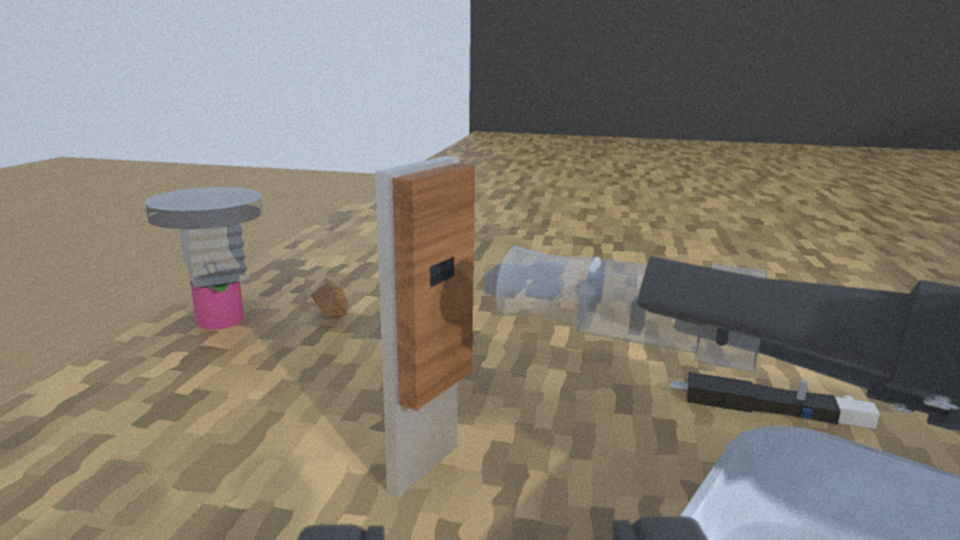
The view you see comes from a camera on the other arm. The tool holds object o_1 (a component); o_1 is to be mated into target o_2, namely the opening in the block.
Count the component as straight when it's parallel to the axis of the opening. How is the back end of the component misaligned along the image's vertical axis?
Tilted up
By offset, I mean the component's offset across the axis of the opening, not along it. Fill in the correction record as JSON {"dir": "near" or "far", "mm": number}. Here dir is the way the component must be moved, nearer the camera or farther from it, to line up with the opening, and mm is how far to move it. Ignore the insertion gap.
{"dir": "far", "mm": 5.1}
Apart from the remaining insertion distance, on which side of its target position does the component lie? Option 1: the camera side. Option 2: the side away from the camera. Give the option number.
1
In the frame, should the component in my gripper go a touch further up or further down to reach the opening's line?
down
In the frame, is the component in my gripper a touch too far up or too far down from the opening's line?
up
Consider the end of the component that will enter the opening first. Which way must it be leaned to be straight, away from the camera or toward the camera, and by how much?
Away from the camera, 9°
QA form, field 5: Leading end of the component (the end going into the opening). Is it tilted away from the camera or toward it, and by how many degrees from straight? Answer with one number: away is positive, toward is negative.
-9°
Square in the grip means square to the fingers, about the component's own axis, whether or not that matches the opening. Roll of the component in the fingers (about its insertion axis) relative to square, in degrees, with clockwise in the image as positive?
-26°
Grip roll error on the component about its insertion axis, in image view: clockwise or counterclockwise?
counterclockwise
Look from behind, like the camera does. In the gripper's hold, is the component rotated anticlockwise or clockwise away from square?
It's rotated anticlockwise by 26 degrees.
